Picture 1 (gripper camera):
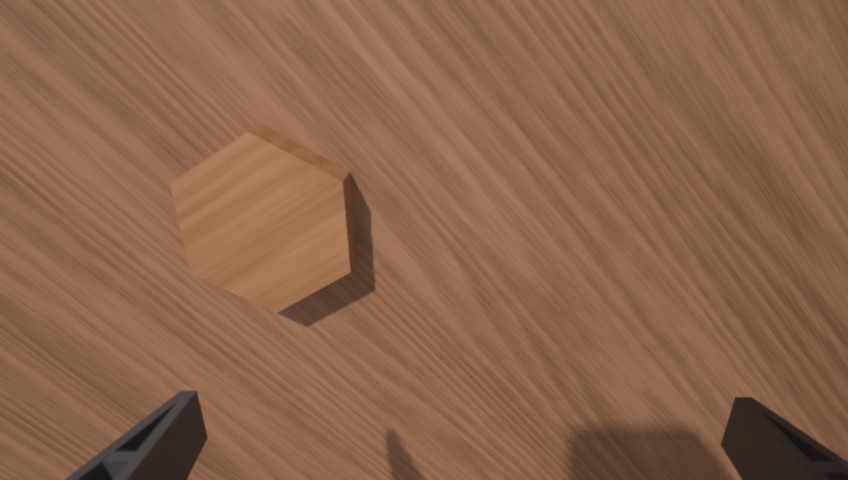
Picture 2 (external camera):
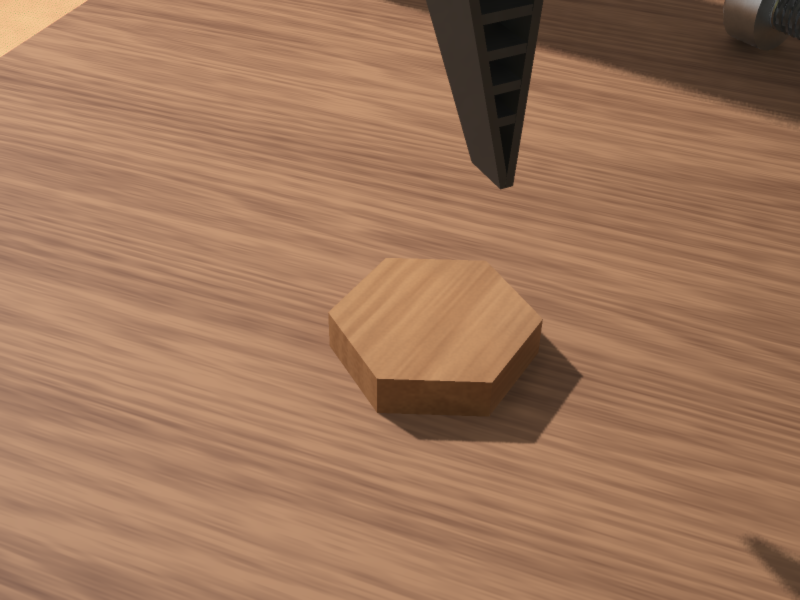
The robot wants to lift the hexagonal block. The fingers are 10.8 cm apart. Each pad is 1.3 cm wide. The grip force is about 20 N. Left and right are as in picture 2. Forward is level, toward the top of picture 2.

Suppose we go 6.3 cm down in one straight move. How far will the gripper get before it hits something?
About 5.7 cm
